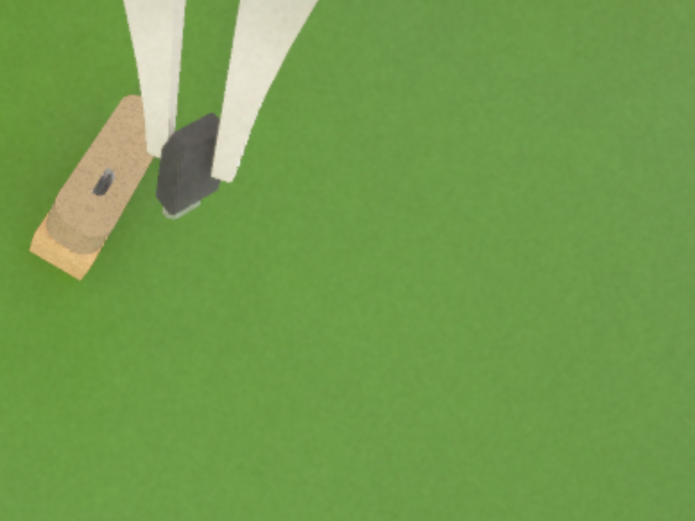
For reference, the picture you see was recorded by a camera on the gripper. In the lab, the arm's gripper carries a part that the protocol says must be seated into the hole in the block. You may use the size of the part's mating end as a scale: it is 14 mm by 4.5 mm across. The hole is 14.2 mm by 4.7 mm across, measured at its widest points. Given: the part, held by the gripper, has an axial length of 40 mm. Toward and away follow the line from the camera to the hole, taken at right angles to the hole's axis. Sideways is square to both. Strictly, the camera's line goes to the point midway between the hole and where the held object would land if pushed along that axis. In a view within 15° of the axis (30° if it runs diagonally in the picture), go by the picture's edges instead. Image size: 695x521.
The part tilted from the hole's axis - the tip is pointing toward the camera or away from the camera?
Away

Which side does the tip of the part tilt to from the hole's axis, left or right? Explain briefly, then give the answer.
Tip at (183, 207)
30 mm back along its center line: (195, 152)
If it were straight, that would be at (227, 153)
The difference has a component of 27.4 px left
At about 3.53 px/mm, that's 27.4 / 3.53 = 7.8 mm
Its rear end leans asin(7.8 / 30) = 15° that way, so its tip points right
Answer: Right

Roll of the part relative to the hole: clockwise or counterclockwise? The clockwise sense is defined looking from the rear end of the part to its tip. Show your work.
Across its tip, its midline runs from (179, 202) to (187, 212)
Matched to the hole, that would run from (177, 204) to (190, 210)
So it's rolled about 32° clockwise
Answer: Clockwise

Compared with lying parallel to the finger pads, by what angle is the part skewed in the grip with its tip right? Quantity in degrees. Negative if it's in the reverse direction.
-3

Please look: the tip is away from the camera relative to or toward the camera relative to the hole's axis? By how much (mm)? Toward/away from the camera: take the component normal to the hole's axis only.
Toward, 13.1 mm

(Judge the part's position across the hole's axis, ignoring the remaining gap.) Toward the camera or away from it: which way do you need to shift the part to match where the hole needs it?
Away

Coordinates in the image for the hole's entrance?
(104, 182)

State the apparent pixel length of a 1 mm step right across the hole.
2.7

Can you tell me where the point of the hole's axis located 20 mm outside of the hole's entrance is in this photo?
(122, 151)

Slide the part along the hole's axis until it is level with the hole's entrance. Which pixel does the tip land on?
(150, 247)

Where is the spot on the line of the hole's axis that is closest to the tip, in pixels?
(131, 136)
